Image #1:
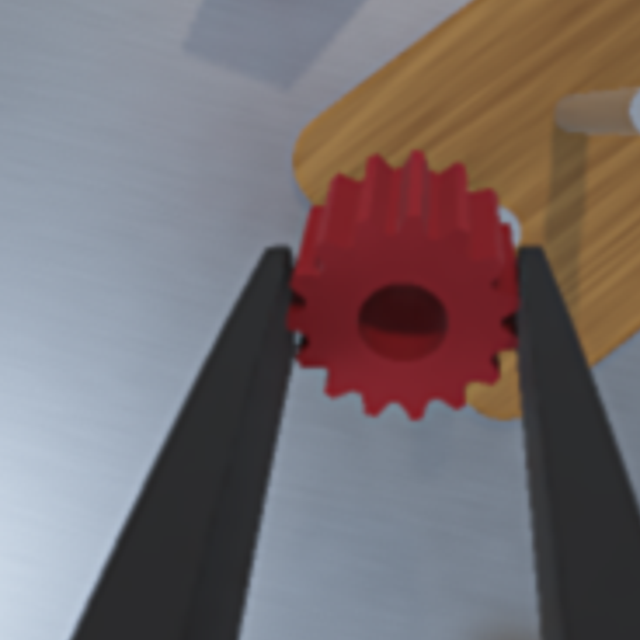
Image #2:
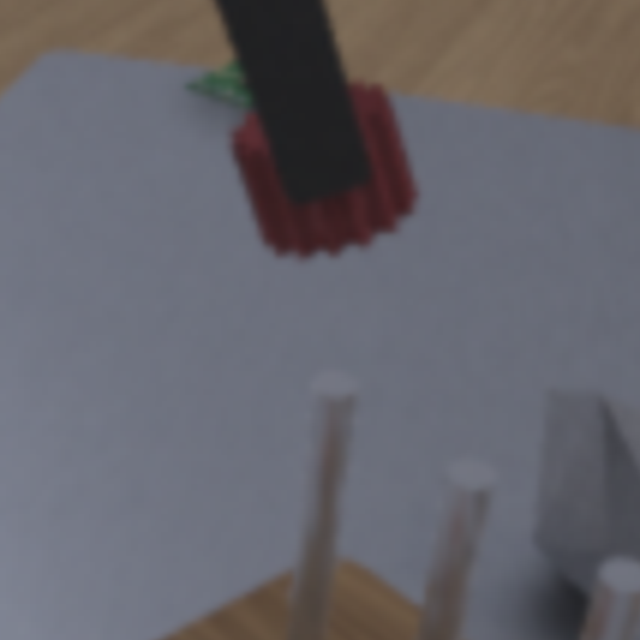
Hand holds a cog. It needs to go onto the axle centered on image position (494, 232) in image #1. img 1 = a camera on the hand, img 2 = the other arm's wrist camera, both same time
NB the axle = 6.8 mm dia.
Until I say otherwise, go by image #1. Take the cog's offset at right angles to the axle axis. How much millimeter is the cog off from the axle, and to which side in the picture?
12.2 mm to the left

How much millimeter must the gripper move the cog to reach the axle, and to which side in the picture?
12.2 mm to the right

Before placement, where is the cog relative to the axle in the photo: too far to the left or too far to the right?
It's too far to the left.

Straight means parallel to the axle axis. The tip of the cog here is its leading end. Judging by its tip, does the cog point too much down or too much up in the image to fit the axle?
up

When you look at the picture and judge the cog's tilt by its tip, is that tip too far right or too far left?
The tip is too far right.

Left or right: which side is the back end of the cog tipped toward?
Left

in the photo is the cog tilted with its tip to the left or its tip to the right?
right
